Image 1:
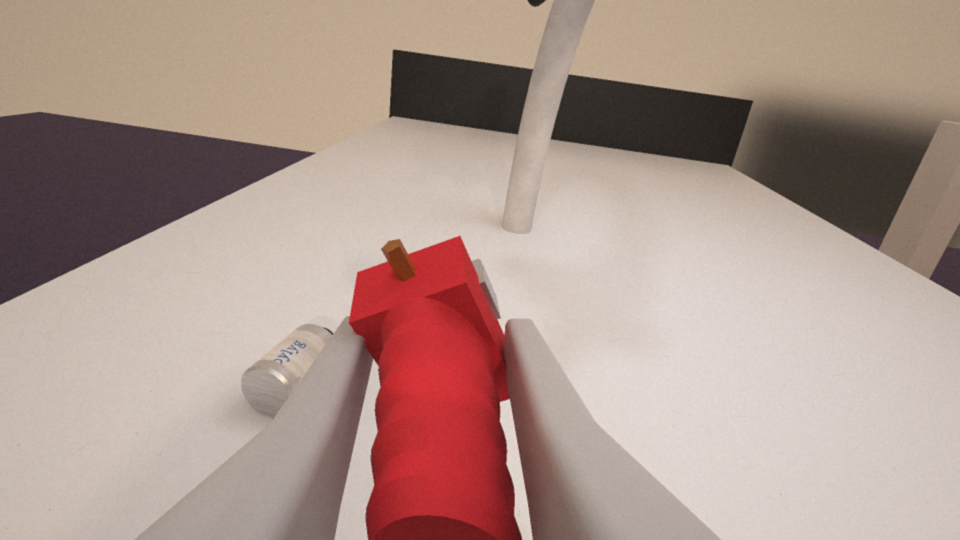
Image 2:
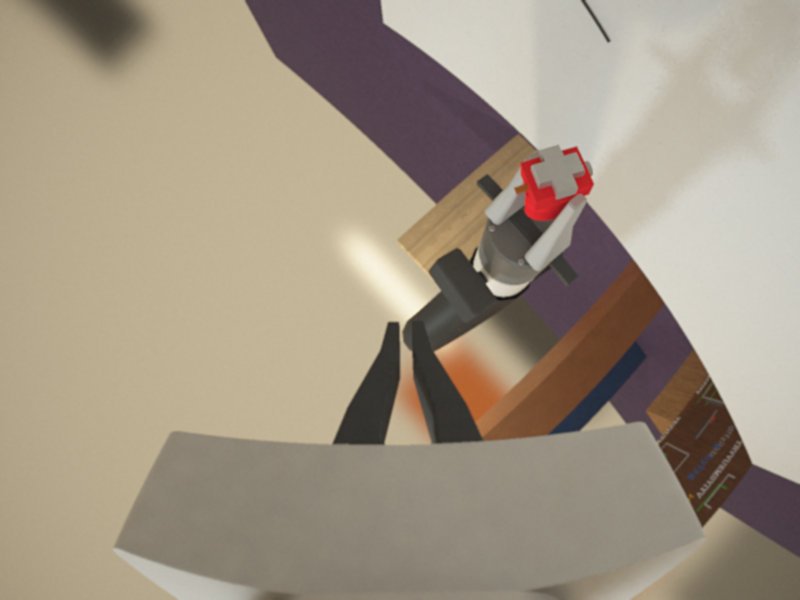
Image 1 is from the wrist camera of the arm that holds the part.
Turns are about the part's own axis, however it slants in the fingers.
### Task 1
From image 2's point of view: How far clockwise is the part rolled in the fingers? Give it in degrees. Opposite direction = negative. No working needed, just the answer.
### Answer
+23
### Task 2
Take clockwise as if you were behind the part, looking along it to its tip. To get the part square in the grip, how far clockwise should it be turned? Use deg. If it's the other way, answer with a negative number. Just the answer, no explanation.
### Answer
+23
